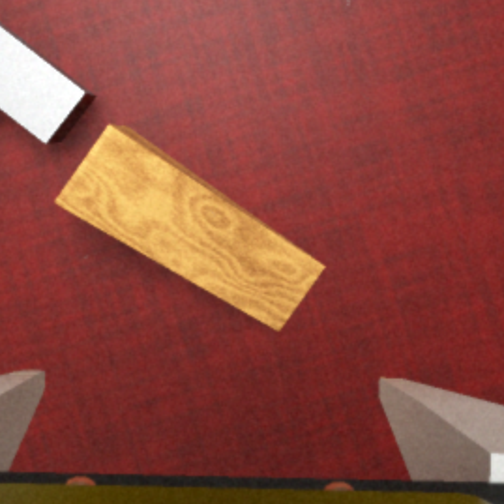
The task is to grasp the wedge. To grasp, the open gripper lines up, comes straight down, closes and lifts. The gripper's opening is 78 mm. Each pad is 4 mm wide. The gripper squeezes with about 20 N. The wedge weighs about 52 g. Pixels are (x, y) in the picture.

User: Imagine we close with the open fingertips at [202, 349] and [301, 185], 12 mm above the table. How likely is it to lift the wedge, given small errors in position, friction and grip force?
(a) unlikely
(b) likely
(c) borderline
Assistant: b
